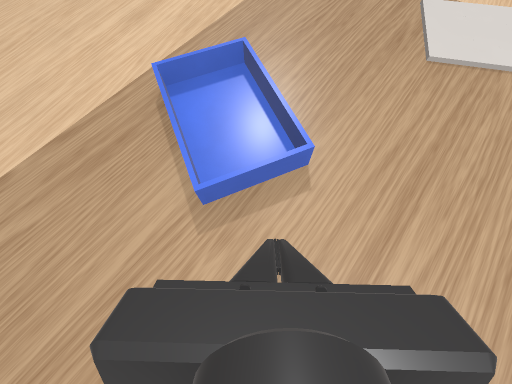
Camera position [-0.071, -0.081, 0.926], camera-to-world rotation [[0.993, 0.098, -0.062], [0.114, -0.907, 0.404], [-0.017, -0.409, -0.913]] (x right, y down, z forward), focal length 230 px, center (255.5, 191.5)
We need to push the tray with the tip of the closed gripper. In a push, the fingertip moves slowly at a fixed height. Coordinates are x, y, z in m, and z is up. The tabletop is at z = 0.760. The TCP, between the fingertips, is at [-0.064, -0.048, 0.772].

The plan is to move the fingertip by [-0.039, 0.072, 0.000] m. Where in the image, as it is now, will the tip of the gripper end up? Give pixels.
[234, 146]

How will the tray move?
It slides along with almost no turn.
